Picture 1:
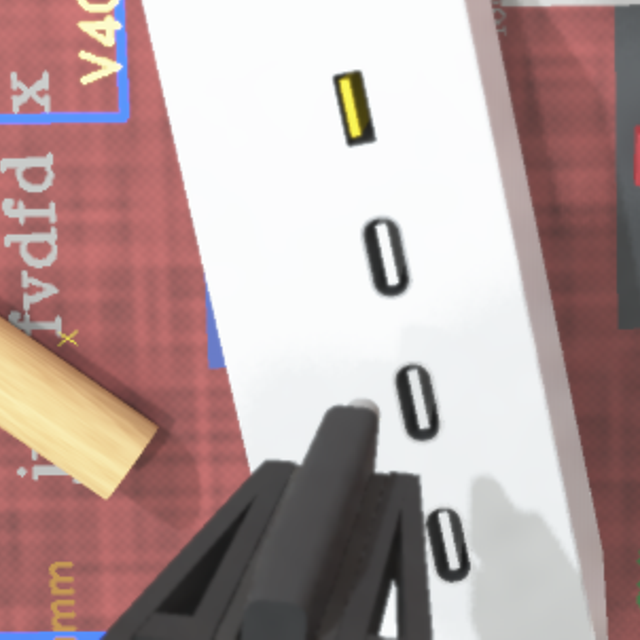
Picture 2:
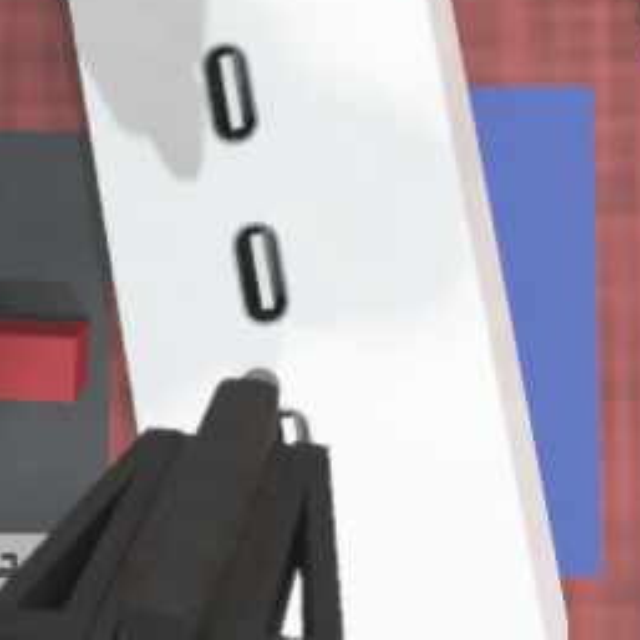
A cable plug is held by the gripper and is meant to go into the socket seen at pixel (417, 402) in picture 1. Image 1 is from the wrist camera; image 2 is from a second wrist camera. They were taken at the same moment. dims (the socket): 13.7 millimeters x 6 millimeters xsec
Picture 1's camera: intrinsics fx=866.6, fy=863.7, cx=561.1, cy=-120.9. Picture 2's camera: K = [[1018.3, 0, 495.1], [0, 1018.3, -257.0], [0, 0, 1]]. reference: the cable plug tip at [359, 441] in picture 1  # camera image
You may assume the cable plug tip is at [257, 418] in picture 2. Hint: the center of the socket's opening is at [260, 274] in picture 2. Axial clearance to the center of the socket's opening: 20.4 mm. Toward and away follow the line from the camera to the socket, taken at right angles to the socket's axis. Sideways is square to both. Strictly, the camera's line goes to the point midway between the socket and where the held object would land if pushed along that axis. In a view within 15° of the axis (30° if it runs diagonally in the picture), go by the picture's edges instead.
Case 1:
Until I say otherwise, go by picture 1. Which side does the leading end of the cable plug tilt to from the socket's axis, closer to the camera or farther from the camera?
farther

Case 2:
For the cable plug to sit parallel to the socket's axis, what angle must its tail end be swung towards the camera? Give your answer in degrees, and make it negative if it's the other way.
-3

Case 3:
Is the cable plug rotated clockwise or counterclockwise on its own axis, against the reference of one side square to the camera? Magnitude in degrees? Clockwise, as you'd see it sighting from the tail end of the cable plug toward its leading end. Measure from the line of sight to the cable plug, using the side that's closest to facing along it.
counterclockwise, 15 degrees

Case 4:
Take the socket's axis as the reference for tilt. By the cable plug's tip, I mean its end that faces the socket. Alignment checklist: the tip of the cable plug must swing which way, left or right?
left

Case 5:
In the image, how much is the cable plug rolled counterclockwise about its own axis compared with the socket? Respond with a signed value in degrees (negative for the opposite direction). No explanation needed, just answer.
-16

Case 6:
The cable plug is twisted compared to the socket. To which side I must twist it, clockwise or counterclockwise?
Counterclockwise

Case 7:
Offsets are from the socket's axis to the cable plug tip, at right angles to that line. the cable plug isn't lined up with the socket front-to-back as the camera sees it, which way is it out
forward, toward the camera

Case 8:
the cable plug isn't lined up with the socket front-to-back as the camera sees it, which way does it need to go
back, away from the camera
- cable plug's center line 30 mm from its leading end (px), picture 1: [293, 615]
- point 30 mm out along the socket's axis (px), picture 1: [381, 550]
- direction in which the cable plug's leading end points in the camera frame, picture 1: [0.01, 0.00, 1.00]
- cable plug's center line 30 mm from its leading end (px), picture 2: [179, 628]
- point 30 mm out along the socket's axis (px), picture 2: [194, 391]
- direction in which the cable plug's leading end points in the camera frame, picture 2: [0.01, 0.00, 1.00]
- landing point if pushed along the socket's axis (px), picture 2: [294, 334]
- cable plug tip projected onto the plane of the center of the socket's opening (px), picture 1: [387, 355]
